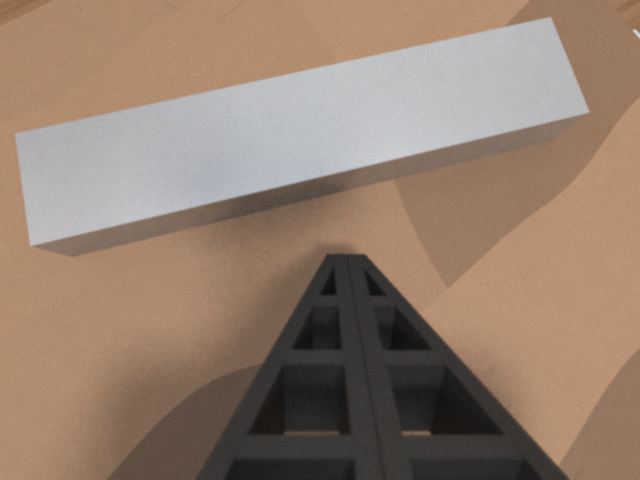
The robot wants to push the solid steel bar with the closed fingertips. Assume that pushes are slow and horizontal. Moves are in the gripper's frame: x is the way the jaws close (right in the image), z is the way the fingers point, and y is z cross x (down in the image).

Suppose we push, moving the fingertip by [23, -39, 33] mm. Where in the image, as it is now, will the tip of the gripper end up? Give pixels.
[424, 100]

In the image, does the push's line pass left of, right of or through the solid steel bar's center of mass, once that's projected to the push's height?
Right of it

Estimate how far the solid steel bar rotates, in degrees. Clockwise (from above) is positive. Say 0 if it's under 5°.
-15
